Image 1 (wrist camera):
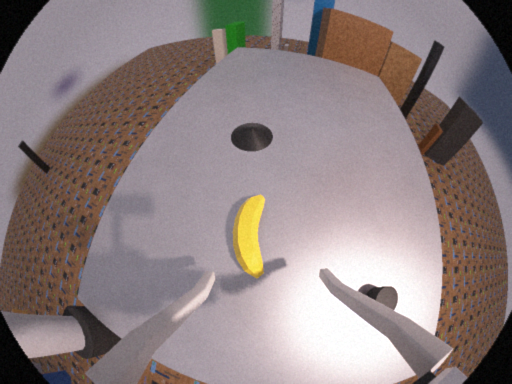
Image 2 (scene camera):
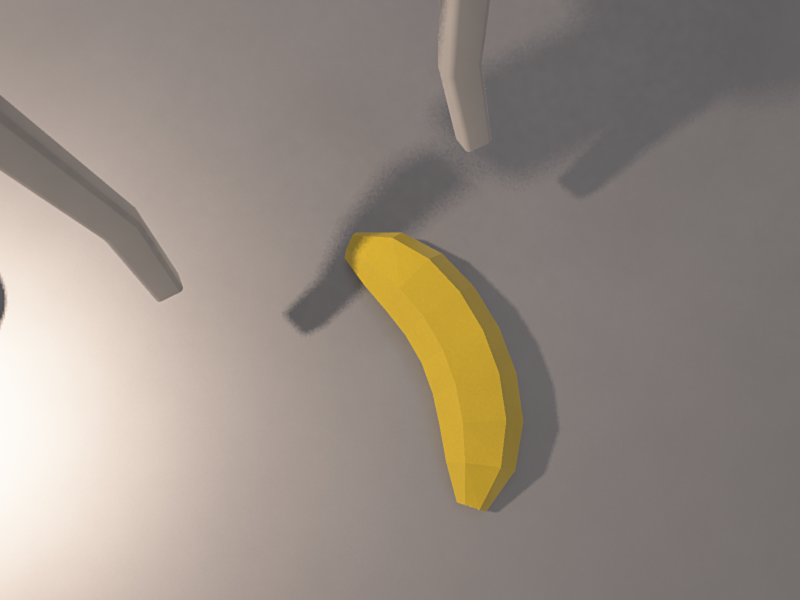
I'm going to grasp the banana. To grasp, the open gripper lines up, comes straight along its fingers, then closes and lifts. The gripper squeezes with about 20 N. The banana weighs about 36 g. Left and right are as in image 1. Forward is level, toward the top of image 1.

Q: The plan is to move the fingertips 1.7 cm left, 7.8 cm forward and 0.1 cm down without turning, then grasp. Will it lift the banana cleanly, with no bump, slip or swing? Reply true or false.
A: false

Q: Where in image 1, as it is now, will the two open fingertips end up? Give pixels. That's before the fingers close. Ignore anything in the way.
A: (204, 197) and (294, 196)

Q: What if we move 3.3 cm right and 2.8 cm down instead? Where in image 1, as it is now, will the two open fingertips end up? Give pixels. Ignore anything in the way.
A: (253, 277) and (338, 271)

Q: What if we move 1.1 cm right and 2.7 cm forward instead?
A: (227, 247) and (327, 243)
